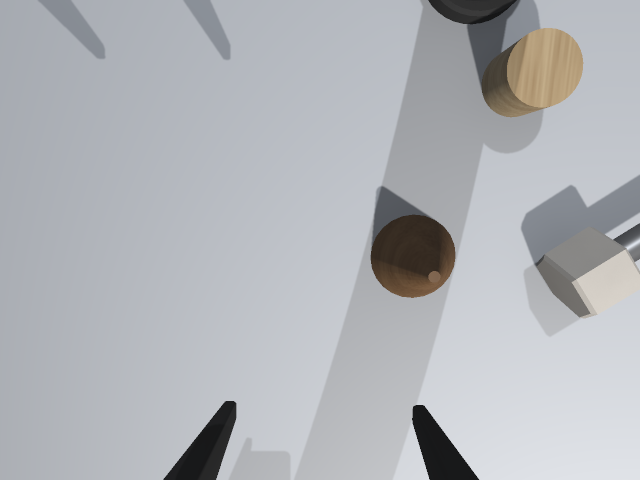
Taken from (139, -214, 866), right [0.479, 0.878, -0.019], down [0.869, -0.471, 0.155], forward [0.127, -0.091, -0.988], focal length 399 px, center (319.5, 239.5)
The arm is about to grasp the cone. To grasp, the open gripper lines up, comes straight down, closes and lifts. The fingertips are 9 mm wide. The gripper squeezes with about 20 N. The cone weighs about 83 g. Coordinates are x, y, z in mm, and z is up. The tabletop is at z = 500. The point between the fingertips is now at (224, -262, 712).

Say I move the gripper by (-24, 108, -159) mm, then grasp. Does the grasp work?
No.
